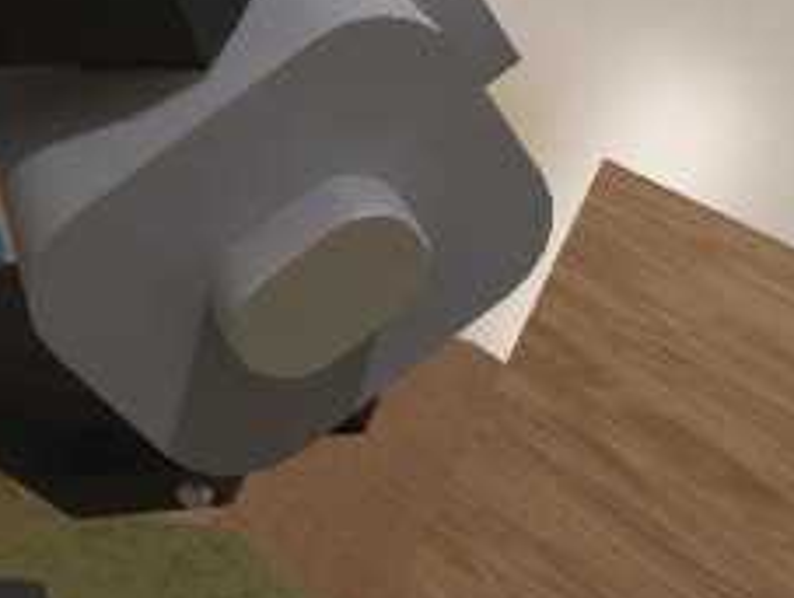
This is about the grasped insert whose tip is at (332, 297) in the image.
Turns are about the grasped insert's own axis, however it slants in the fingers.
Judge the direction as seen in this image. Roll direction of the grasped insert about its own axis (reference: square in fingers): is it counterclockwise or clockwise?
Counterclockwise
